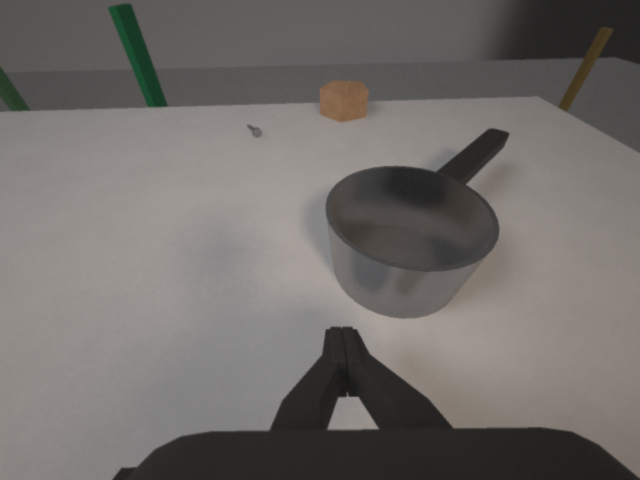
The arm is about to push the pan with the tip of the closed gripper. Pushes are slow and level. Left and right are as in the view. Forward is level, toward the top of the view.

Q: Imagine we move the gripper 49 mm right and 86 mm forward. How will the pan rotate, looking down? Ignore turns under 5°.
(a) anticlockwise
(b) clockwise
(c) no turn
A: c
